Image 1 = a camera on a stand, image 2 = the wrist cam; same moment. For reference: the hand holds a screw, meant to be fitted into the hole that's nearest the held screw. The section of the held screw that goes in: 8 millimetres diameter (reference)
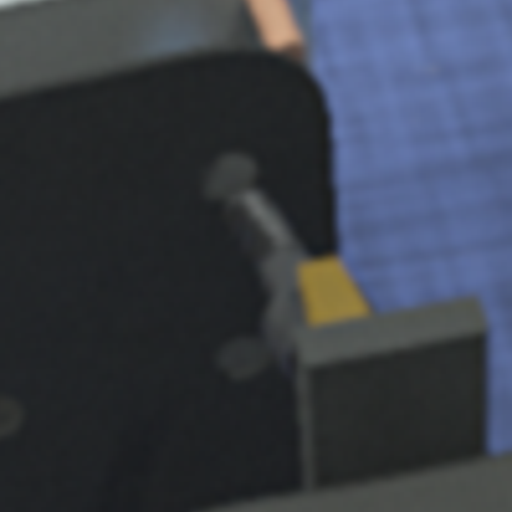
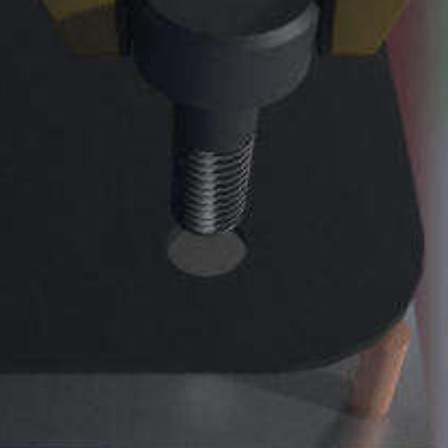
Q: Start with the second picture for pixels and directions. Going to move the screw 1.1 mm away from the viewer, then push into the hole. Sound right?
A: No. Swing the screw's back end 4° to the left and 8° away from the viewer, pivoting on its leading end. Then make that move, and push it straight in.
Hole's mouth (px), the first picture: (227, 177)
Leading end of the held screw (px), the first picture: (247, 209)
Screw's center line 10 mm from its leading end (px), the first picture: (274, 251)
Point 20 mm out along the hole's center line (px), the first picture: (263, 272)
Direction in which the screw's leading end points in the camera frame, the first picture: [-0.41, -0.59, 0.69]
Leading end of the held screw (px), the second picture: (206, 207)
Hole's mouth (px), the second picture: (206, 244)
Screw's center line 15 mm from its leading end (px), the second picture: (215, 116)
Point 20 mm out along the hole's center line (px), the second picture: (203, 112)
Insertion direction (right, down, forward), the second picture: [0.00, 0.57, 0.82]
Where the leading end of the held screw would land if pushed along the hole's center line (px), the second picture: (207, 252)
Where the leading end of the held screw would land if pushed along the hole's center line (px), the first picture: (234, 175)
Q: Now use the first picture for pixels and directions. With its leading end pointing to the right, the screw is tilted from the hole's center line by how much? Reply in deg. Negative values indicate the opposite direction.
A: -8
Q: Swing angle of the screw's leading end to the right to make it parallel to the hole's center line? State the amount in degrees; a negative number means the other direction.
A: 8
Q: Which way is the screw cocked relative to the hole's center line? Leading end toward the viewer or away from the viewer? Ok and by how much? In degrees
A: 2° away
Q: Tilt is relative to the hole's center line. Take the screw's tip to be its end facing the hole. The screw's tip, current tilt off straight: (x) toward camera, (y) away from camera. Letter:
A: y
